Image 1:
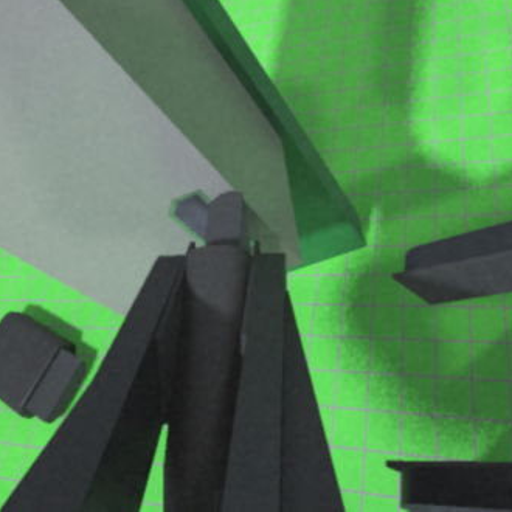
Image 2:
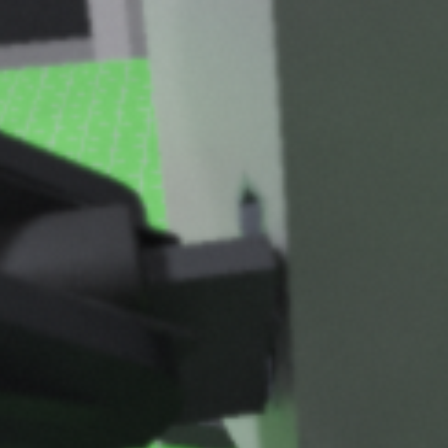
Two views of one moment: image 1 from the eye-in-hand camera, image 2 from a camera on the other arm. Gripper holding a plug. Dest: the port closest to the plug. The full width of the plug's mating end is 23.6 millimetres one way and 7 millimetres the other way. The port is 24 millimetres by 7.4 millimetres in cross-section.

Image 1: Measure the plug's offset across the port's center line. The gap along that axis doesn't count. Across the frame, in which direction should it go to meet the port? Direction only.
left

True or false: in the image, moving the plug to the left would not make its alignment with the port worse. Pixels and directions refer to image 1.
True

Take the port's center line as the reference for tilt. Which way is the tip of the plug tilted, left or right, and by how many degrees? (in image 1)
Right, 8 degrees

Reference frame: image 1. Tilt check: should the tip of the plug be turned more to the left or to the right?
left

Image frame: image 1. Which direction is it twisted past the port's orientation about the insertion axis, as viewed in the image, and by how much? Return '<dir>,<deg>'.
clockwise,21

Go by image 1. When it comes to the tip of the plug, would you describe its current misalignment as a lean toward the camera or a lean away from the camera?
Toward

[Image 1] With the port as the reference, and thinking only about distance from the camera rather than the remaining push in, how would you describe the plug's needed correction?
Further from the camera

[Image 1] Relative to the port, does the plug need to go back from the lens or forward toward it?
Back from the lens, 1.9 mm.
